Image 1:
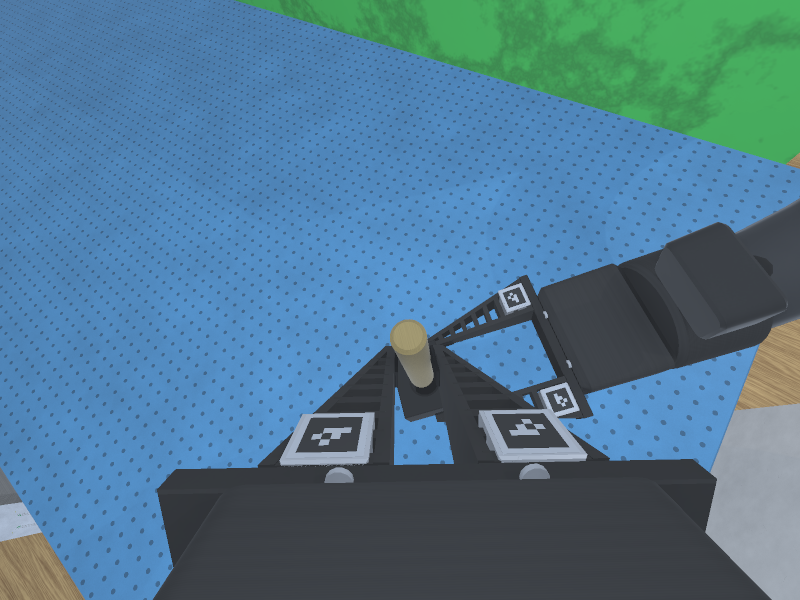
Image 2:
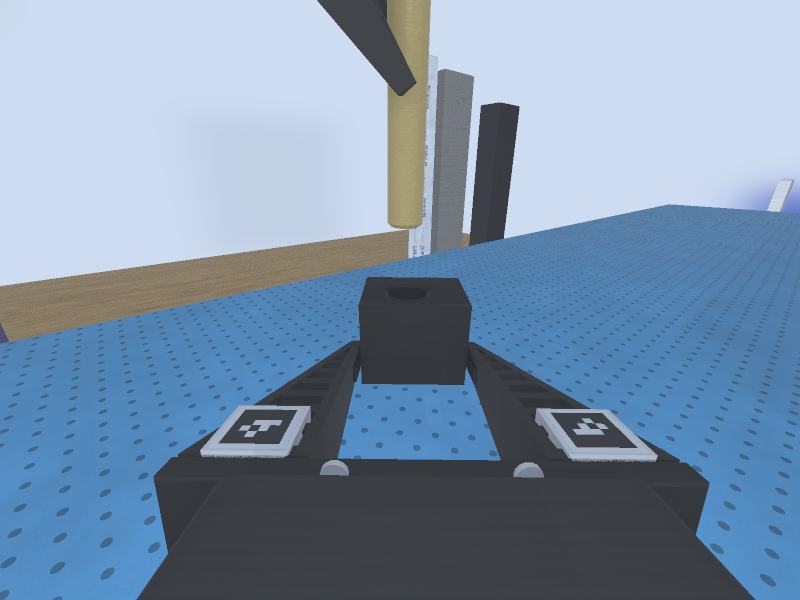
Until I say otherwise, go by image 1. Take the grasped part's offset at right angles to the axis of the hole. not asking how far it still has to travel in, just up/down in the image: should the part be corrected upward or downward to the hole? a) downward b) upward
b
